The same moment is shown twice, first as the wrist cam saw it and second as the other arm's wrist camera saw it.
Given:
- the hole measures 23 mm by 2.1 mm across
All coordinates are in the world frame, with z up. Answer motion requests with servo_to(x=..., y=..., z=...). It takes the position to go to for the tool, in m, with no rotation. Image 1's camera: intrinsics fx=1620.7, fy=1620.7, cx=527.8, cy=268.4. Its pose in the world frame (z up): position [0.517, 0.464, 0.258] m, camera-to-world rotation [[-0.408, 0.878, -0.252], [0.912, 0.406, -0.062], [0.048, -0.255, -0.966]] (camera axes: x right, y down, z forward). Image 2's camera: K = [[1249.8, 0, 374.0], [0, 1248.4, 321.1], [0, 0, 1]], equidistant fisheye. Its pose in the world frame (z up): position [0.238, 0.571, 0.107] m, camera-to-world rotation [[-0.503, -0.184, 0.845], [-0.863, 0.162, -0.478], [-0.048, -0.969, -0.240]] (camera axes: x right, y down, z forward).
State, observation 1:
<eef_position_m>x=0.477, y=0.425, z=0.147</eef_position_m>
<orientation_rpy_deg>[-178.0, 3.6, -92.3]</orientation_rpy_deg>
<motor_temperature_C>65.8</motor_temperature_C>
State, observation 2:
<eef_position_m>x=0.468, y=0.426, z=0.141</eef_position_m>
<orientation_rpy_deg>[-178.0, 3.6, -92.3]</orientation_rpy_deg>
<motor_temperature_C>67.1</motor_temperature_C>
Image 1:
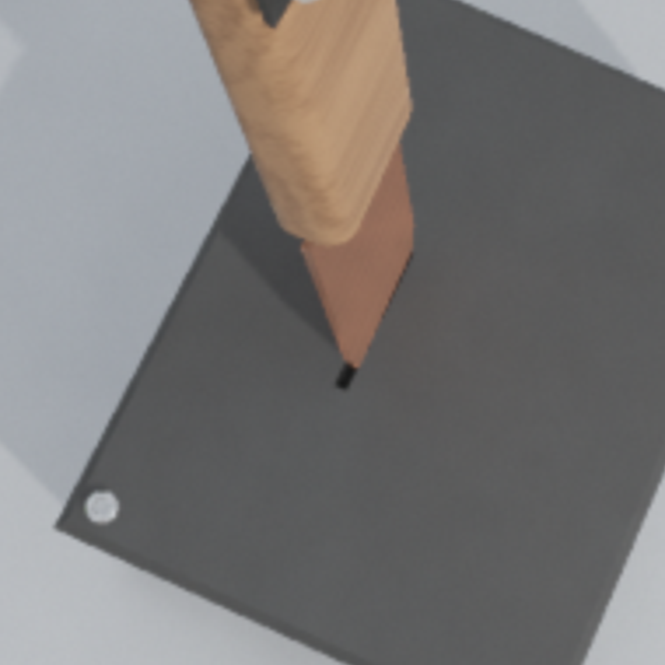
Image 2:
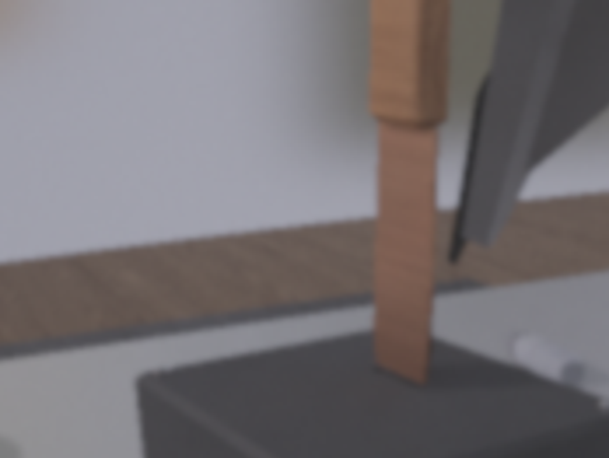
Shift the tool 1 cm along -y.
servo_to(x=0.468, y=0.416, z=0.141)
